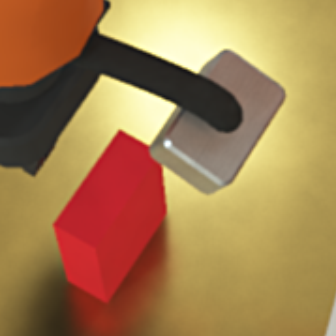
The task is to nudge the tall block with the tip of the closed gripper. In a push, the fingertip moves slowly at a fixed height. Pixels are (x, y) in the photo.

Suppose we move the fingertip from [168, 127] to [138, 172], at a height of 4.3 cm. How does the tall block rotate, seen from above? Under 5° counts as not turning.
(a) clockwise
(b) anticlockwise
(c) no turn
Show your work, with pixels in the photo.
In the photo, it goes mostly down.
The center of mass is at [113, 218]. Projected to the push's height, it's at [111, 211].
The push's line passes through the center of mass.
Pushing down, through the center of mass, slides it with almost no turn.
Answer: c
